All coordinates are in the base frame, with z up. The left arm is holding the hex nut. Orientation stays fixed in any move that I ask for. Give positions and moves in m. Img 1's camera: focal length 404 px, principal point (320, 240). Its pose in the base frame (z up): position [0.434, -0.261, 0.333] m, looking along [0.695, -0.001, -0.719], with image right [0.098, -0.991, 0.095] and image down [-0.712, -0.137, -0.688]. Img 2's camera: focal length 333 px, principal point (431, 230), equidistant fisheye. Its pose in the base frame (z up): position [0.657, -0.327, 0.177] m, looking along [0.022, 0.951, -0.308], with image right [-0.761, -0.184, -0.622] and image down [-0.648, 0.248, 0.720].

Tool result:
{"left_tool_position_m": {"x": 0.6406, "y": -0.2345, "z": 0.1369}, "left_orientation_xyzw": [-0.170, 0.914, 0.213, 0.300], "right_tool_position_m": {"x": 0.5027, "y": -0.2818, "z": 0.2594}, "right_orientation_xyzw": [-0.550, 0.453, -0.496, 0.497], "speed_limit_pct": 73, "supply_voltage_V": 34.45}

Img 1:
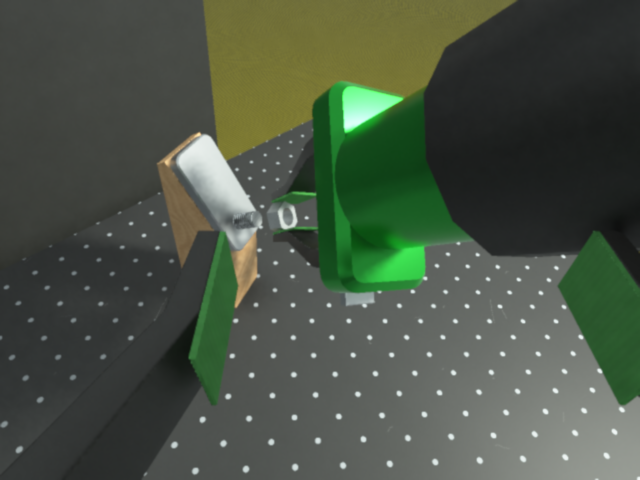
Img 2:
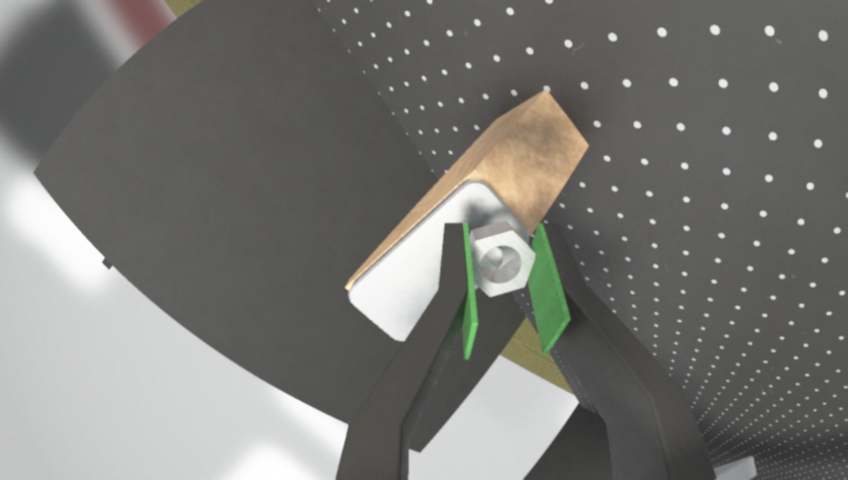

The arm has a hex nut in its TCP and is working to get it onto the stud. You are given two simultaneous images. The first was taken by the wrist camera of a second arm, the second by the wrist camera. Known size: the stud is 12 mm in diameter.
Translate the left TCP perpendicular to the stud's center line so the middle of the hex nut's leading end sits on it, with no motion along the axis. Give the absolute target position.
{"x": 0.6363, "y": -0.2304, "z": 0.1414}
